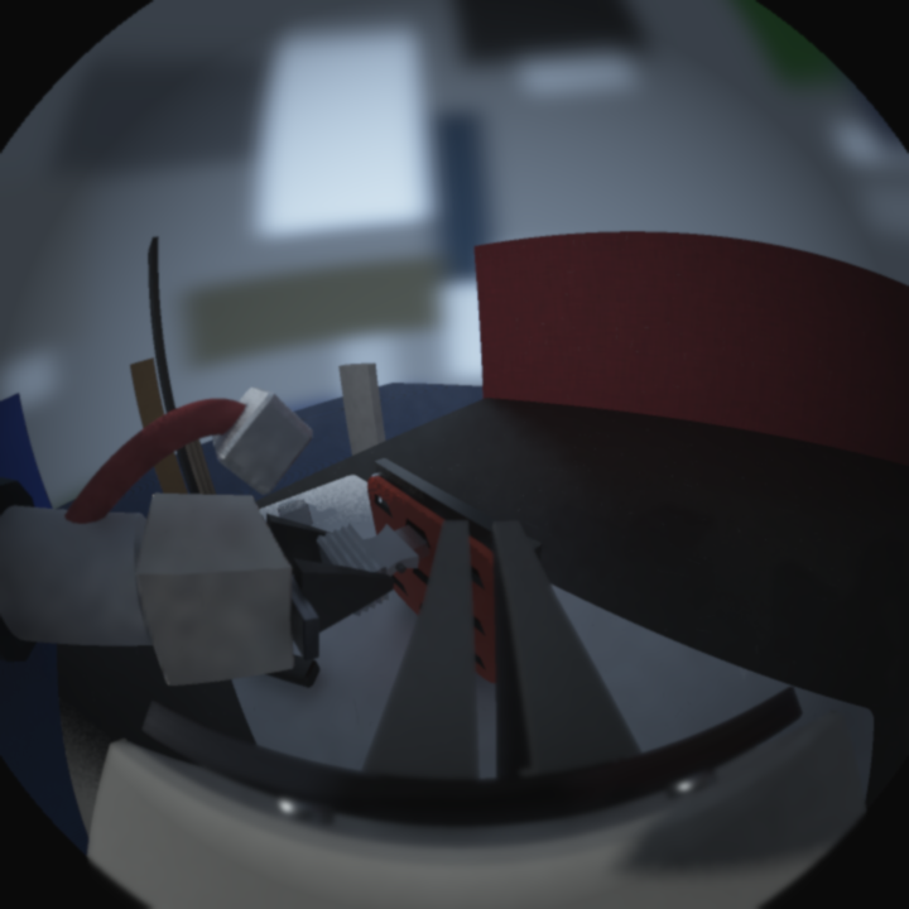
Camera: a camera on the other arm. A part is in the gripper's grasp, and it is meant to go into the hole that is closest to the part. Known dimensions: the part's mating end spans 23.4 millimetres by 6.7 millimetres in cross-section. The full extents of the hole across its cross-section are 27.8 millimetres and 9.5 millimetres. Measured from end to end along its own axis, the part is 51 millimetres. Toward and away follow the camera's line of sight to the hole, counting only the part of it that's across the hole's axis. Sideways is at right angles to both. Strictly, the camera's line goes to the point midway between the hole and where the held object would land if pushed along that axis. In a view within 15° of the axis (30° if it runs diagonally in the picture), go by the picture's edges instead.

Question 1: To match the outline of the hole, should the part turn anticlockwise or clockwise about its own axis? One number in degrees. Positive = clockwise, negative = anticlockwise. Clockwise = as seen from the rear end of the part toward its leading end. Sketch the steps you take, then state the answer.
Across its leading end, its midline runs from (405, 526) to (429, 549)
Matched to the hole, that would run from (406, 530) to (429, 545)
So it's rolled about 13° clockwise
Answer: -13

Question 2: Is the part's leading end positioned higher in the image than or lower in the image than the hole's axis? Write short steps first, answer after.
Leading end at (417, 537), hole at (416, 531)
Gap along the axis ≈ 0.8 mm
Pushed straight in, it lands at (418, 536)
Its miss has a component of 5.9 px toward the bottom of the picture
Scale that way ≈ 1.81 px/mm
Offset = 5.9 / 1.81 = 3.3 mm
Answer: Lower

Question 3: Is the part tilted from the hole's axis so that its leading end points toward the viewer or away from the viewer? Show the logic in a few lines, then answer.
If it were straight, the part would be seen about 67° from end-on
It's seen about 64° from end-on
Its rear end leans 67 - 64 = 3° toward the viewer, so its leading end points away from the viewer
Answer: Away

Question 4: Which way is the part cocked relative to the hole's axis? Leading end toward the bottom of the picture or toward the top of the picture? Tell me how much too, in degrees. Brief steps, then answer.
Leading end at (417, 537)
30 mm back along its center line: (370, 560)
If it were straight, that would be at (369, 559)
The difference has a component of 2.2 px toward the bottom of the picture
At about 1.94 px/mm, that's 2.2 / 1.94 = 1.1 mm
Its rear end leans asin(1.1 / 30) = 2° that way, so its leading end points toward the top of the picture
Answer: 2 degrees up
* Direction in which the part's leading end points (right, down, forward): [0.74, -0.28, 0.61]
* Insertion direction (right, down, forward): [0.79, -0.27, 0.56]
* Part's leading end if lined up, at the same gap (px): (415, 532)
